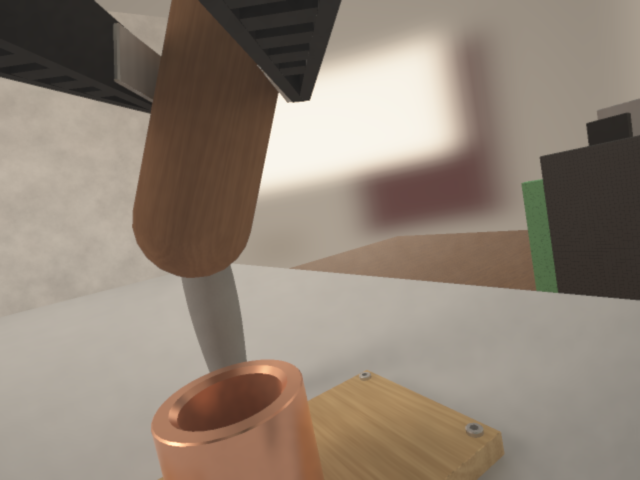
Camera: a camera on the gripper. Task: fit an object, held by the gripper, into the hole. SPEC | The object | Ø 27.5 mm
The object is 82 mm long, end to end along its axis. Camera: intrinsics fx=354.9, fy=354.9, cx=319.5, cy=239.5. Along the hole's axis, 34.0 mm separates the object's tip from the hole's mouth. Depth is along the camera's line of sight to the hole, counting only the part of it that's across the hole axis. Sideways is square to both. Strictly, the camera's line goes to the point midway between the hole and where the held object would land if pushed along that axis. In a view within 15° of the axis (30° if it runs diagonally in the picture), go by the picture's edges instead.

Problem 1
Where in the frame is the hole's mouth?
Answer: (230, 393)

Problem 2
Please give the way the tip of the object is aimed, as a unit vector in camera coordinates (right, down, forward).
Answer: [-0.20, 0.98, 0.04]

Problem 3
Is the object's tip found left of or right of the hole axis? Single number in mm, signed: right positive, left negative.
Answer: -4

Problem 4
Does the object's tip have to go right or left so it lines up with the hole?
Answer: right

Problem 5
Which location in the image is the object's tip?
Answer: (184, 275)

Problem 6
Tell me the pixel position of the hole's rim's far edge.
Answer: (224, 374)

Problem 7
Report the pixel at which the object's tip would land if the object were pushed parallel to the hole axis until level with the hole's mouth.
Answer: (215, 403)

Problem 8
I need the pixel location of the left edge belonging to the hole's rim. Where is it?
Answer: (175, 413)

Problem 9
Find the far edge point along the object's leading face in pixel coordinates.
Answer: (184, 273)

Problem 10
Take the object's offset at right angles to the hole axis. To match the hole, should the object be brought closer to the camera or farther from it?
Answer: Farther

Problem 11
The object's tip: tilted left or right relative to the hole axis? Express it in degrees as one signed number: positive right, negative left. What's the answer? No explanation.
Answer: -22.4

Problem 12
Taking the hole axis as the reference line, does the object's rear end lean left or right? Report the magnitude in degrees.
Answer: 22.4° right
